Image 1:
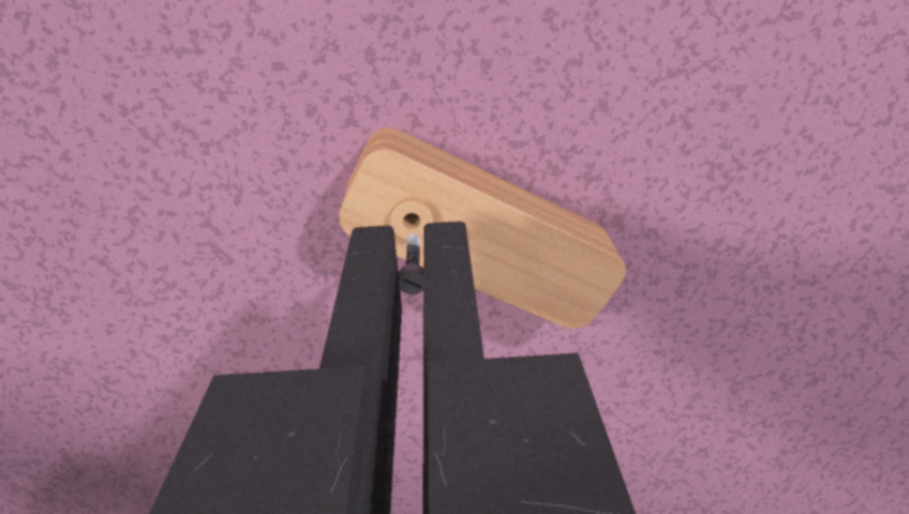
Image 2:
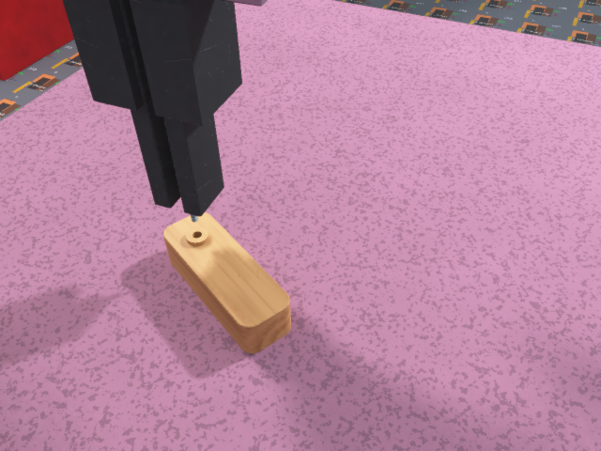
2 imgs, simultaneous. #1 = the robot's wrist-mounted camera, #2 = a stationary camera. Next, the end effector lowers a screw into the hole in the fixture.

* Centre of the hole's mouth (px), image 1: [411, 221]
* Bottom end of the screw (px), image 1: [413, 239]
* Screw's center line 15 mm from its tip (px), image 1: [412, 273]
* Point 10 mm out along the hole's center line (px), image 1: [411, 240]
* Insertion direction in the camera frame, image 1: [-0.04, -0.48, 0.88]
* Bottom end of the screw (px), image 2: [194, 219]
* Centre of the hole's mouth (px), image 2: [197, 234]
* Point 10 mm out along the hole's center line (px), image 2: [193, 218]
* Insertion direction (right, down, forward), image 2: [0.02, 0.72, 0.69]
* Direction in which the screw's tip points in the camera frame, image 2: [0.02, 0.72, 0.69]
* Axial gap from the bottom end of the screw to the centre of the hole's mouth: 9.4 mm
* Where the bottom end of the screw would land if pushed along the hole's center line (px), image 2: [197, 235]
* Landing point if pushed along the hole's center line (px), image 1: [414, 221]

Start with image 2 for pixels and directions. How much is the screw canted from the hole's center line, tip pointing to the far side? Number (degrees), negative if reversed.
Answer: 0.1

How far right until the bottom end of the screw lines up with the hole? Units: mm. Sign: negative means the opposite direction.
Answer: -0.3

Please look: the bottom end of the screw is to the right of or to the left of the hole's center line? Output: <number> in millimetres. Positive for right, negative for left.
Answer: 0.3

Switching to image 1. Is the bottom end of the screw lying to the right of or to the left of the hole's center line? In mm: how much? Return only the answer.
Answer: Right, 0.6 mm

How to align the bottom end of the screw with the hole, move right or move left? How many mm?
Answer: Left, 0.6 mm

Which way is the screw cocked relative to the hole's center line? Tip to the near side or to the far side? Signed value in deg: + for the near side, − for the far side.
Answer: 0.0
